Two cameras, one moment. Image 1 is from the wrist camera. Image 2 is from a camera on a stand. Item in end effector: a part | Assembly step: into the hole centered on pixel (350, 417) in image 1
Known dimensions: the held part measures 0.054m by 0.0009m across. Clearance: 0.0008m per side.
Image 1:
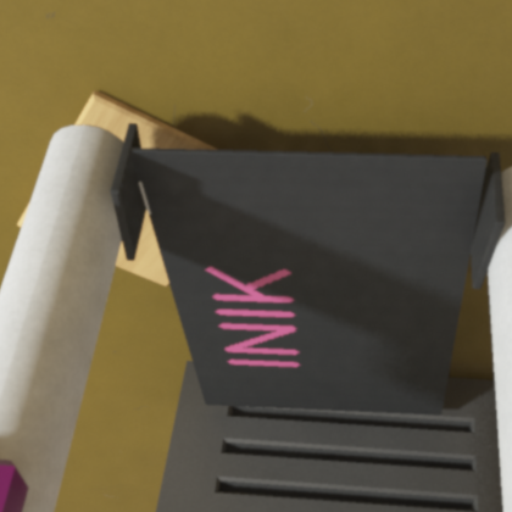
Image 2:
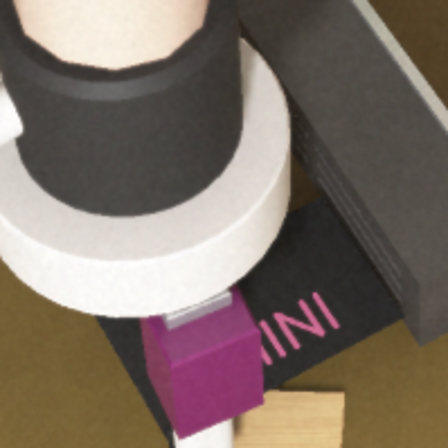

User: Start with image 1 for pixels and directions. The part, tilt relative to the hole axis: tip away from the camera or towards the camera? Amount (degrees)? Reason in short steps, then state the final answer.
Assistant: If it were straight, the part would be seen about 28° from end-on
It's seen about 26° from end-on
Its back end leans 28 - 26 = 2° towards the camera, so its tip points away from the camera
Answer: 2° away

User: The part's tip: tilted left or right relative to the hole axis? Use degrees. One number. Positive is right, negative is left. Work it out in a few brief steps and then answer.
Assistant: Tip at [322, 408]
50 mm back along its center line: [314, 286]
If it were straight, that would be at [320, 278]
The difference has a component of 5.8 px left
At about 5.42 px/mm, that's 5.8 / 5.42 = 1.1 mm
Its back end leans asin(1.1 / 50) = 1° that way, so its tip points right
Answer: 1

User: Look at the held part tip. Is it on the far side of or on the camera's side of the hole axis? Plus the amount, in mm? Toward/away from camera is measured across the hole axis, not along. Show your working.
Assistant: Image 1: tip at [322, 408], hole at [350, 417]
Image 2: tip at [362, 255], hole at [358, 237]
Let g be the gap along the axis, d the offset away from image 1's camera, and s the offset to the right in image 1
s ≈ -6.4 mm
In image 1 it looks 1.6 mm out along the axis: 0.46 g + 0.89 d + 0.03 s = 1.6
In image 2 it looks 1.6 mm out along the axis: 0.97 g + 0.2 d + 0.11 s = 1.6
Solving: g = 2.2 mm, d = 0.9 mm
Answer: 0.9 mm to the far side

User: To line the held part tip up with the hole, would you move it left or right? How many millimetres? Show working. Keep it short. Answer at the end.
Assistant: Tip at [322, 408], hole at [350, 417]
Gap along the axis ≈ 2.2 mm
Pushed straight in, it lands at [322, 413]
Its miss has a component of 27.8 px left
Scale that way ≈ 4.34 px/mm
Offset = 27.8 / 4.34 = 6.4 mm
Answer: 6.4 mm right

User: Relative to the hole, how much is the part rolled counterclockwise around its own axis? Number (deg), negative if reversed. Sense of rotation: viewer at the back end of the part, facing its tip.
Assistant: 1

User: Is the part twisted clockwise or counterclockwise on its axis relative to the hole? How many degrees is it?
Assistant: 1° counterclockwise
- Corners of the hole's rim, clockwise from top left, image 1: [231, 404], [471, 420], [472, 430], [230, 413]
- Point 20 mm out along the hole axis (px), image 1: [351, 372]
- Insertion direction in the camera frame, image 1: [0.01, 0.65, 0.76]
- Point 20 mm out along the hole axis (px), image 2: [306, 264]
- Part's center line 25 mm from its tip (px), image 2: [297, 289]
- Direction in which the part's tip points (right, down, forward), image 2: [0.85, -0.40, 0.34]
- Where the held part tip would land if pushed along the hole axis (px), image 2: [368, 252]

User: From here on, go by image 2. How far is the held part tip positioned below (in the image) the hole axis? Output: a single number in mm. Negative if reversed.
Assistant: 6.0
